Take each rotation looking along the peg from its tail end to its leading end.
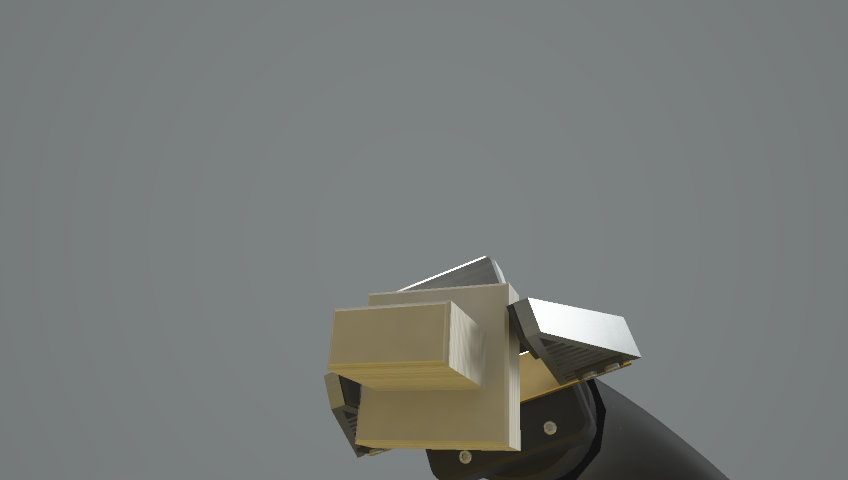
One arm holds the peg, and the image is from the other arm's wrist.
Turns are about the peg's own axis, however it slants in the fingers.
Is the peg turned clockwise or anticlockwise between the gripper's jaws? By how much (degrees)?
19° anticlockwise
